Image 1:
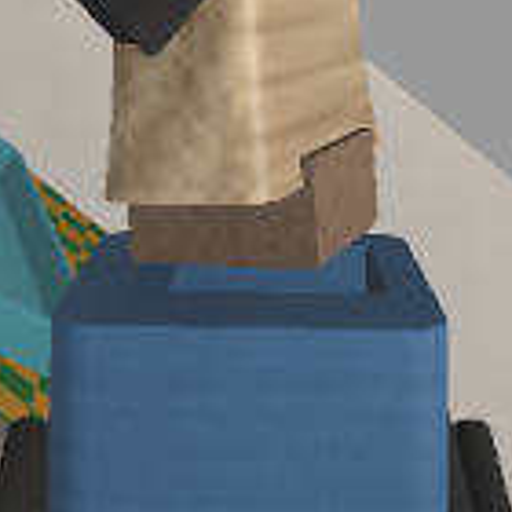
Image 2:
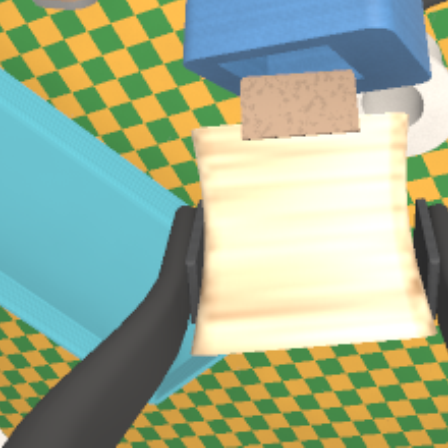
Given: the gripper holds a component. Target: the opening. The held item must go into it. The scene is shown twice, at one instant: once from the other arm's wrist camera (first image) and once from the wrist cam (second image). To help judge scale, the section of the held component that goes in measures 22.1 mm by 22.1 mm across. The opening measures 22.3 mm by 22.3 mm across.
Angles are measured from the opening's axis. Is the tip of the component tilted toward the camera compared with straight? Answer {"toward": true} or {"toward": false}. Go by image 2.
{"toward": true}
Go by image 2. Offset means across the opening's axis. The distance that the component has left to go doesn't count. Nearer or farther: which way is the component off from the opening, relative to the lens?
Farther
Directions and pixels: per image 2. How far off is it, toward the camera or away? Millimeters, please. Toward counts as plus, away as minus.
-2 mm
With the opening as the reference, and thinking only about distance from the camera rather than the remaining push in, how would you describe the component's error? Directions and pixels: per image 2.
Further from the camera than the target
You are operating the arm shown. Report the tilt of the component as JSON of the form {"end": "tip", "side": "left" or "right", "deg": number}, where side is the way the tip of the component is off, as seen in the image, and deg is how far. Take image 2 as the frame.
{"end": "tip", "side": "left", "deg": 2}
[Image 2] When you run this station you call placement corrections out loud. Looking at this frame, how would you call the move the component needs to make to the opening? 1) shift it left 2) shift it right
1
